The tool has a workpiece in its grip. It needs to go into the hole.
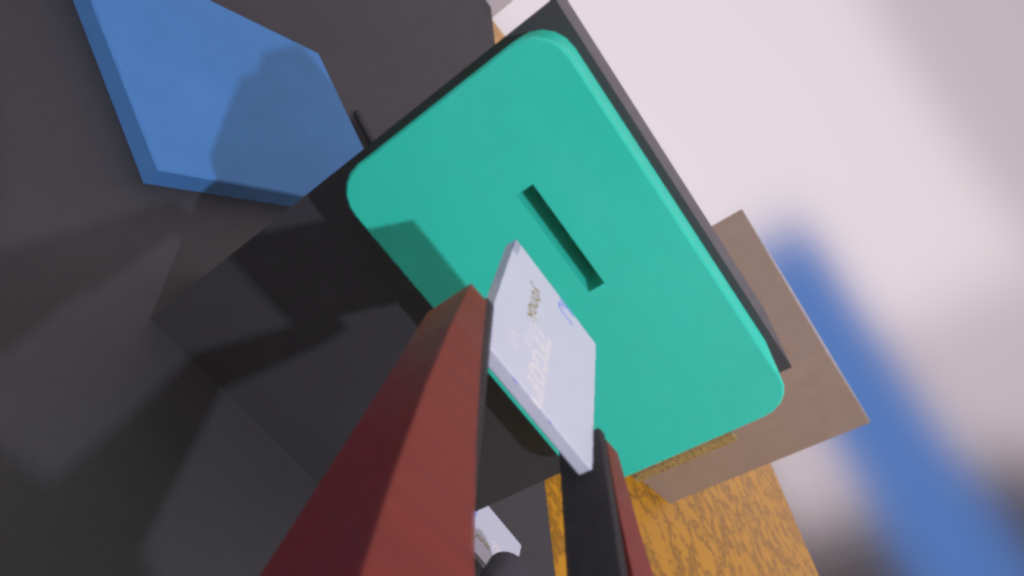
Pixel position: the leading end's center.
[552, 295]
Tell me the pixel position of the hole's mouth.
[561, 240]
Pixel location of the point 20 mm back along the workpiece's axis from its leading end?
[541, 358]
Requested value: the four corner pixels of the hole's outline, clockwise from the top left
[516, 195], [532, 184], [604, 283], [588, 292]
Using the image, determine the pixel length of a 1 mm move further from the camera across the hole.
4.5
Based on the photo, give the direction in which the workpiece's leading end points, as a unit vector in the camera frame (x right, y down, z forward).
[0.13, -0.44, 0.89]
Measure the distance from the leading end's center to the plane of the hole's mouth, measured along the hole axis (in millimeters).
23.3
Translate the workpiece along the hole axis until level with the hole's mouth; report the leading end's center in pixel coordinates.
[560, 244]
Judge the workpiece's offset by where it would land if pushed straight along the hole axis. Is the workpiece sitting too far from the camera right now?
Yes
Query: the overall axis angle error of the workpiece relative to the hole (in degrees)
0
